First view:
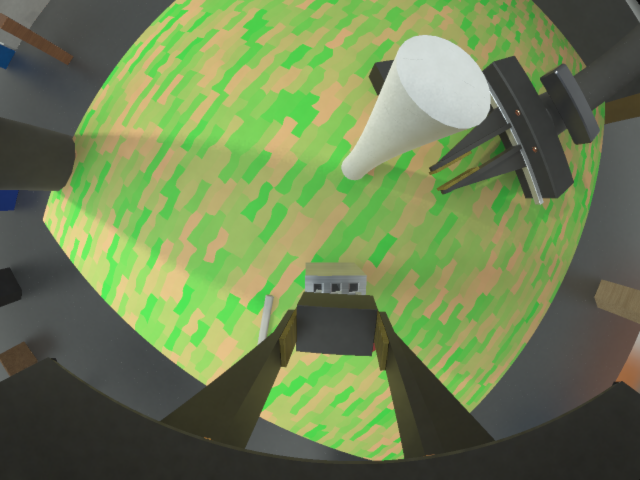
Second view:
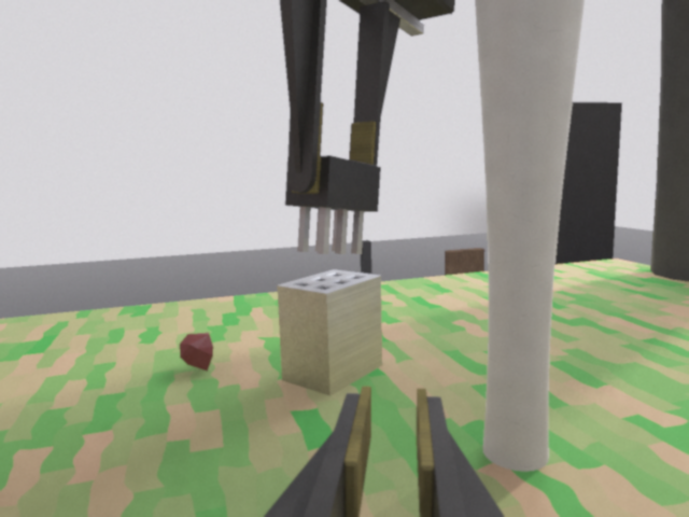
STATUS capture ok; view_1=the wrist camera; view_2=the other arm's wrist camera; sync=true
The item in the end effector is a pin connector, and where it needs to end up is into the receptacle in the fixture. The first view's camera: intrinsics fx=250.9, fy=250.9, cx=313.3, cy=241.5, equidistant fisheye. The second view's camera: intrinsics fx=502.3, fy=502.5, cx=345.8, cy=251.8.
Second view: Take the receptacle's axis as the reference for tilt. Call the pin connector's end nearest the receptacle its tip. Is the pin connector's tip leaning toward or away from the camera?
It's leaning toward the camera.
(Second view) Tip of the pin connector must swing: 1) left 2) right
2
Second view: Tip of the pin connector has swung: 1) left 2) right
1
